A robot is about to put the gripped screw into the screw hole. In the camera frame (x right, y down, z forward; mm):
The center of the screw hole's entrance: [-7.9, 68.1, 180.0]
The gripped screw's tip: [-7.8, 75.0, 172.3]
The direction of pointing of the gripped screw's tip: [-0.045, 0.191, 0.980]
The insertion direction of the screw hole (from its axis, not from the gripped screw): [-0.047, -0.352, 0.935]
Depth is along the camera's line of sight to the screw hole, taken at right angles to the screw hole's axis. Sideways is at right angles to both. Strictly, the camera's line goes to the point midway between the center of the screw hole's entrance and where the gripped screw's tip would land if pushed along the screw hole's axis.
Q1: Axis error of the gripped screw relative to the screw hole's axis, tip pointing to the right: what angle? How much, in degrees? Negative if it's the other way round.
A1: 0

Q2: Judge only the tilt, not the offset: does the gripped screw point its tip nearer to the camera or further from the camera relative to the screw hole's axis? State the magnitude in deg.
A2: further, 32°

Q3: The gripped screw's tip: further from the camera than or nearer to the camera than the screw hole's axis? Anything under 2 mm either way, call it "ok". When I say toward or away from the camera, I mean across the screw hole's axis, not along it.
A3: further

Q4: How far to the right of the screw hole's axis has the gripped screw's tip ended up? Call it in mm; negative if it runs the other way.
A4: -0.3
